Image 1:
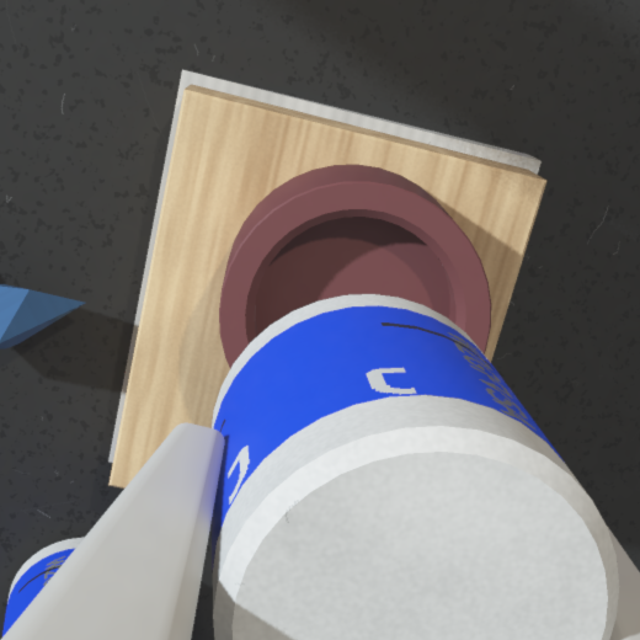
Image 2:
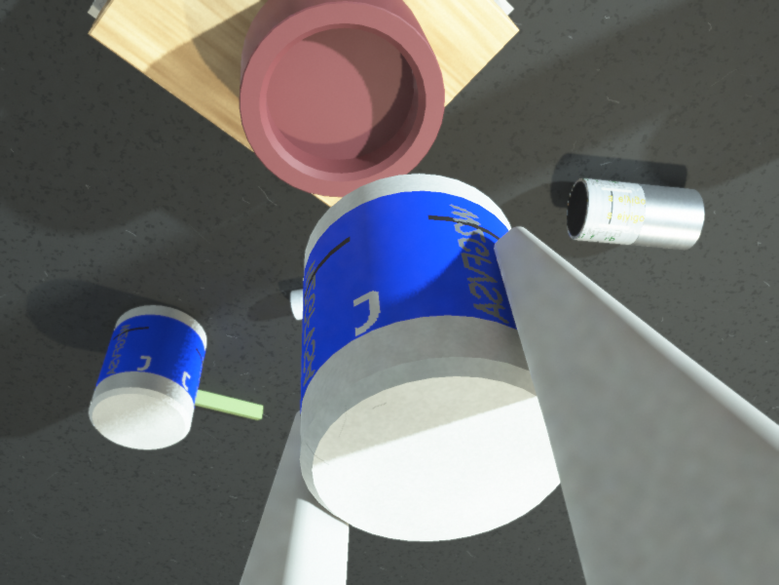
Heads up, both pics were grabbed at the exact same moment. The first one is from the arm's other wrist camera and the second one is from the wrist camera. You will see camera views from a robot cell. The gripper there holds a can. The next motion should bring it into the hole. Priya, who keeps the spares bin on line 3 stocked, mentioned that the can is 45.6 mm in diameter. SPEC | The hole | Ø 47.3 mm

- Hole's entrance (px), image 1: [356, 320]
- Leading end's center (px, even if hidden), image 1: [357, 433]
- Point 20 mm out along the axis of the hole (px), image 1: [362, 344]
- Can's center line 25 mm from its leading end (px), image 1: [381, 503]
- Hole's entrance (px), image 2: [343, 107]
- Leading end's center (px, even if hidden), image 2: [409, 260]
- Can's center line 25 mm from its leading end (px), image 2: [421, 339]
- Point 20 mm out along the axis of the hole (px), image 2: [349, 136]
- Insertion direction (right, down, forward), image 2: [-0.12, -0.60, 0.79]
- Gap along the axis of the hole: 87 mm
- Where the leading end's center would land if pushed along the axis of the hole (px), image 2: [366, 99]
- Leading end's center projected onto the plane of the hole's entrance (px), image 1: [332, 299]

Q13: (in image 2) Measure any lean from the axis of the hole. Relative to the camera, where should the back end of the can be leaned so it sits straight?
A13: Toward the camera

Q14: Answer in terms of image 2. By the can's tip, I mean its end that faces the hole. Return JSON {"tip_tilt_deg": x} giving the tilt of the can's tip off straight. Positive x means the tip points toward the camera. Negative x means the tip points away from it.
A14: {"tip_tilt_deg": 2}

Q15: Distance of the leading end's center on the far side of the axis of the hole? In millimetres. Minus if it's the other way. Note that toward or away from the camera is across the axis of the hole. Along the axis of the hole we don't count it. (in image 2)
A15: -1

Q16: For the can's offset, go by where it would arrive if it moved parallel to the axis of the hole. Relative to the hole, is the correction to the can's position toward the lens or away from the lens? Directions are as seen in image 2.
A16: Away from the lens

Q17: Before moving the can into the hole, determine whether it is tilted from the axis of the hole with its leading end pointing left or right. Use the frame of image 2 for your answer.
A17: Right
